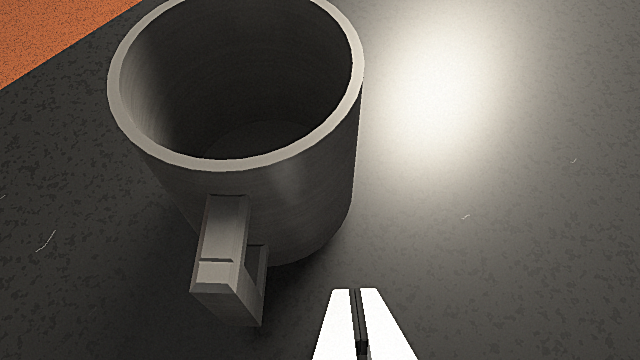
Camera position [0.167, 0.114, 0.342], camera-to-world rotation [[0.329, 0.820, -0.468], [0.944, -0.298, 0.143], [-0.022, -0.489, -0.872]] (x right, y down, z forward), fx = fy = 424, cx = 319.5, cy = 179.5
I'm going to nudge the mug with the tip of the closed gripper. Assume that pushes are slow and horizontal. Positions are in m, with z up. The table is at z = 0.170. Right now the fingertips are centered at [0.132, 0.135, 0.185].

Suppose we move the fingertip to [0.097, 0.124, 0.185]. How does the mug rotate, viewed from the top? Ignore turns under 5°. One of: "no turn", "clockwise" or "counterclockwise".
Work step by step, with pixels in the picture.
The push goes from [354, 294] to [295, 221].
In the picture, it goes mostly up.
The center of mass is at [257, 159]. Projected to the push's height, it's at [263, 182].
The push's line passes through the center of mass.
Pushing up, through the center of mass, slides it with almost no turn.
Answer: no turn
